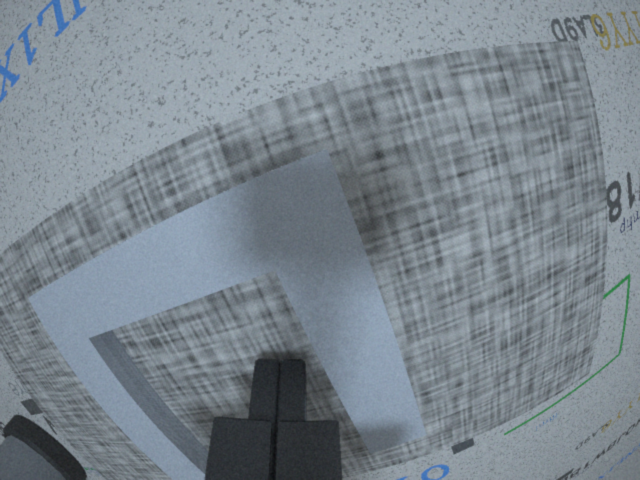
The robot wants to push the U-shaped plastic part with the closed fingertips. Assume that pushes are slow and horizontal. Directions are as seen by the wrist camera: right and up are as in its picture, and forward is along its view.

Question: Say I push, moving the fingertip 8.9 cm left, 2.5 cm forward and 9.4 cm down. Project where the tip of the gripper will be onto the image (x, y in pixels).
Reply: (157, 466)

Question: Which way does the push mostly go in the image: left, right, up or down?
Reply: left

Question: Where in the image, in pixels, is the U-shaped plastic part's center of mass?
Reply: (201, 353)

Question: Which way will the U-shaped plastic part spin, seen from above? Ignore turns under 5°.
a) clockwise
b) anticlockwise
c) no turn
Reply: a
